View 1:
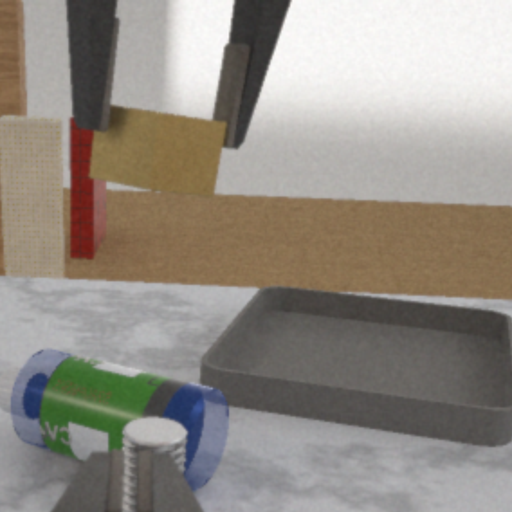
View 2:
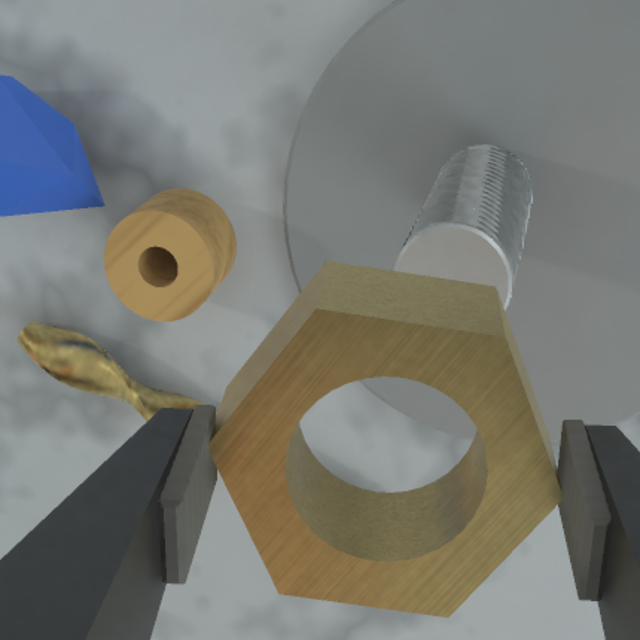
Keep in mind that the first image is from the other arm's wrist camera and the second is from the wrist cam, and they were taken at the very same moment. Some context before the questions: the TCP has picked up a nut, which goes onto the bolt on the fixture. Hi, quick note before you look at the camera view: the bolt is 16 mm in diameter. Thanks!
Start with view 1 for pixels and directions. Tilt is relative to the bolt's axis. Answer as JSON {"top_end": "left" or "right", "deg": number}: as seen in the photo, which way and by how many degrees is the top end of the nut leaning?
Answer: {"top_end": "right", "deg": 6}

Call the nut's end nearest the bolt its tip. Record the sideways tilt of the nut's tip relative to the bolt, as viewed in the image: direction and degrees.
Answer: Left, 6°

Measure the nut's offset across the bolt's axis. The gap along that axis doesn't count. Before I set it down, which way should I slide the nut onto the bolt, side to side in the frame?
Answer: Right

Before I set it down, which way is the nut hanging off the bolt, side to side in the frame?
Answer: Left

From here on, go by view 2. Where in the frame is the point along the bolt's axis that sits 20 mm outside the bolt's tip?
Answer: (433, 335)

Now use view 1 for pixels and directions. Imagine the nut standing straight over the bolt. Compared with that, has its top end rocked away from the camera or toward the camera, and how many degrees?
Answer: Away from the camera, 4 degrees.

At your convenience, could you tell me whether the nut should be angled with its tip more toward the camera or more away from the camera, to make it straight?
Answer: Away

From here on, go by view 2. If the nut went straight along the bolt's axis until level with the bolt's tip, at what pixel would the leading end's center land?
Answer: (451, 249)

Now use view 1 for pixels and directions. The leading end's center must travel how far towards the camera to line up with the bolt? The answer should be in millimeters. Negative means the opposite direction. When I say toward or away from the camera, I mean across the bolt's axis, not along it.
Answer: +3.7

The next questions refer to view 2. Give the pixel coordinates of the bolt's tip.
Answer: (451, 284)

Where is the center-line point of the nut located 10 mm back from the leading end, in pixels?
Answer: (387, 454)

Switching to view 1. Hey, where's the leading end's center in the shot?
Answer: (154, 185)

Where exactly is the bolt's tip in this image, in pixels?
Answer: (154, 429)

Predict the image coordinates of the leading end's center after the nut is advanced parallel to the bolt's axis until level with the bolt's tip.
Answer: (144, 422)

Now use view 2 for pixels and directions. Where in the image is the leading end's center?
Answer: (388, 410)

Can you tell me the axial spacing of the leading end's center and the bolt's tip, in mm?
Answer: 54.3 mm

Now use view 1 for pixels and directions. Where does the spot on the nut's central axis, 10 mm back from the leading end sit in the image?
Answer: (161, 132)
